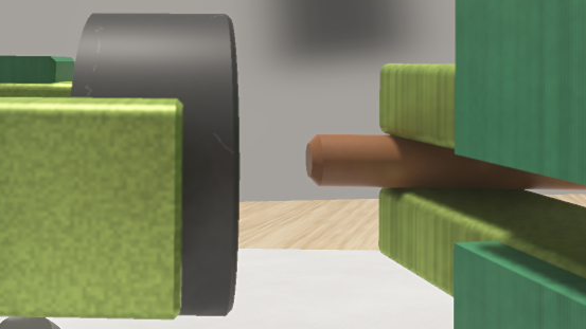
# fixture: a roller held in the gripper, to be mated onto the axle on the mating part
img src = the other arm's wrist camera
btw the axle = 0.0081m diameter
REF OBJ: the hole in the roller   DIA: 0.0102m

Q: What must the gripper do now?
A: It's lined up and straight, so push it straight on.

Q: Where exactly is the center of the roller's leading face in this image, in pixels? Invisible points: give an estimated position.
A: (228, 159)

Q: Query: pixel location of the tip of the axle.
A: (308, 160)

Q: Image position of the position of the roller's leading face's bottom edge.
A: (228, 311)

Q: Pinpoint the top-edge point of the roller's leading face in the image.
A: (228, 17)

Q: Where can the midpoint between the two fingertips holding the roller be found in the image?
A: (185, 160)

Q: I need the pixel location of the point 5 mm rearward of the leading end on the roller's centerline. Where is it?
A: (196, 158)

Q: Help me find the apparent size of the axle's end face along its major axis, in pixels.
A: 34 px

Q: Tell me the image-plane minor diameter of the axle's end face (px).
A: 6 px

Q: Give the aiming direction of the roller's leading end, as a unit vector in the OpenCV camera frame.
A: [1.00, 0.01, -0.02]

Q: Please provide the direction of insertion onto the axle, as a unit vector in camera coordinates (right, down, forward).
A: [1.00, 0.01, -0.02]

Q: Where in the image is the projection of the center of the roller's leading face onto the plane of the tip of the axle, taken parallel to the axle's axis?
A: (308, 160)

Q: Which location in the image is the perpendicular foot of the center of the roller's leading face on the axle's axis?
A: (228, 159)

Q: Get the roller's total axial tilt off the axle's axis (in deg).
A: 0 degrees
